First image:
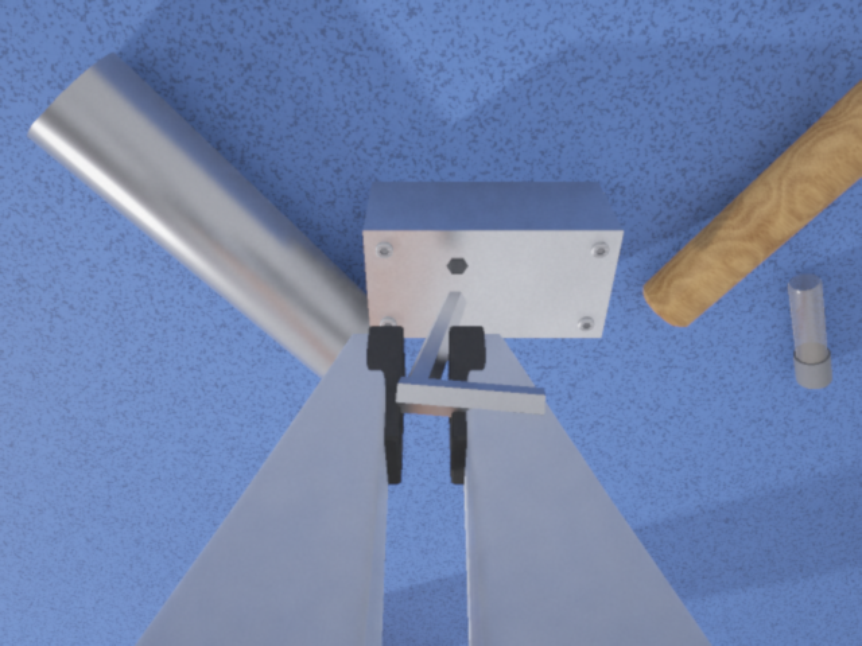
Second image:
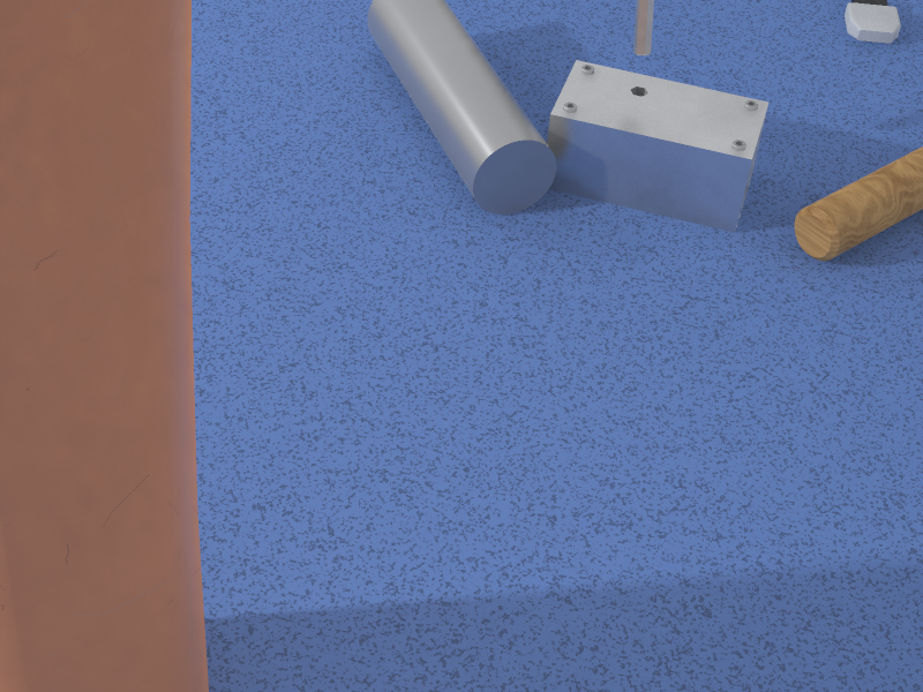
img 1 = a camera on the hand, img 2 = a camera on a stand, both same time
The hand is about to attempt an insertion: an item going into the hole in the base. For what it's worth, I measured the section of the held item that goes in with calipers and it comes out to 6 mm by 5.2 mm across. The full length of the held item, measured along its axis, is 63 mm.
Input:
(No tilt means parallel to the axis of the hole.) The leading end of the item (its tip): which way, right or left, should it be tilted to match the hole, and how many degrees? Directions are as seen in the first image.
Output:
Left, 6.8°
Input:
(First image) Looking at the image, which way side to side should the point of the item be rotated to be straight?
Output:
Left
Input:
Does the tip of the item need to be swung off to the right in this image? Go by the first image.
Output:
No.
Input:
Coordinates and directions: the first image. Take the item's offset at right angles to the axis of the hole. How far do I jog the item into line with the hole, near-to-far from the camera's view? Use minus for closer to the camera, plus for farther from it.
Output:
-1 mm
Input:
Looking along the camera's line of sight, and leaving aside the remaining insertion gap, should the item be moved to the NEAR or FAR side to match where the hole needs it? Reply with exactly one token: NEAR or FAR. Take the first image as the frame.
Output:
NEAR
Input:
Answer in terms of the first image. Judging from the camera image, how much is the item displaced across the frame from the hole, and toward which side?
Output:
1 mm toward the left
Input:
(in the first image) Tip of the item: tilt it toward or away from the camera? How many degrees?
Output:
Toward, 19.9°
